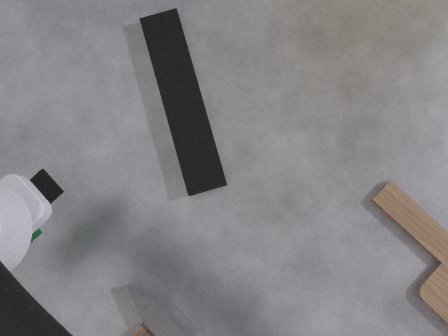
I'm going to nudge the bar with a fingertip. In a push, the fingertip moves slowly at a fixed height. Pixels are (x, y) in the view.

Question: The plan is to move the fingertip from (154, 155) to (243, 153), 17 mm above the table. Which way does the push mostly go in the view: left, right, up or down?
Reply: right

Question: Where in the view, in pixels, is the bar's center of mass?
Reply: (183, 101)

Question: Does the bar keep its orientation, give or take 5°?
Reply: No.
